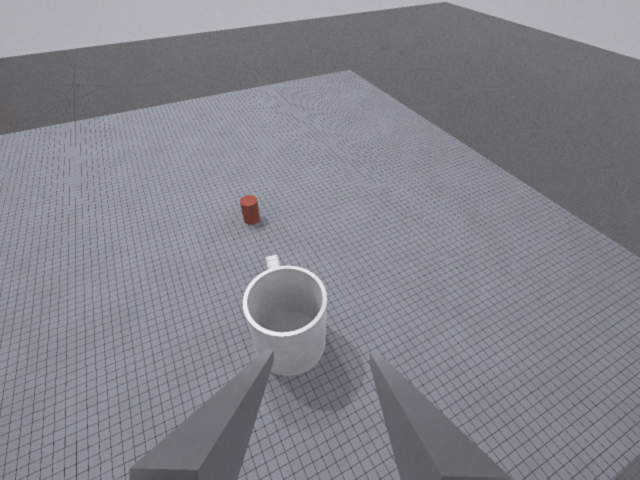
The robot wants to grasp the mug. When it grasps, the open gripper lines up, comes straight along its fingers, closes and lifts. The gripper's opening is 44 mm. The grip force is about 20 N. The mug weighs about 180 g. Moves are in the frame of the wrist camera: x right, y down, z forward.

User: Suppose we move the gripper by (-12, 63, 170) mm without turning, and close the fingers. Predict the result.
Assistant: A finger hits the mug on the way in.

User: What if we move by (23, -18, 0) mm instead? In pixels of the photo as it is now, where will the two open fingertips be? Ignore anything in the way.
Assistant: (323, 316) and (419, 318)

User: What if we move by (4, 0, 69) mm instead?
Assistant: (293, 319) and (359, 321)

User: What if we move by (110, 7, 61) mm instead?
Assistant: (457, 334) and (526, 335)

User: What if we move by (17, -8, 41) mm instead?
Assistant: (312, 317) and (387, 319)

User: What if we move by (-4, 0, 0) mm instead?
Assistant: (264, 355) and (359, 357)

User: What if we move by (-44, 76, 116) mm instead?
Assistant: (238, 400) and (293, 401)

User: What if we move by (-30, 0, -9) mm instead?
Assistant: (201, 362) and (302, 364)

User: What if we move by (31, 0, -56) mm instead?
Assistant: (352, 421) and (503, 425)
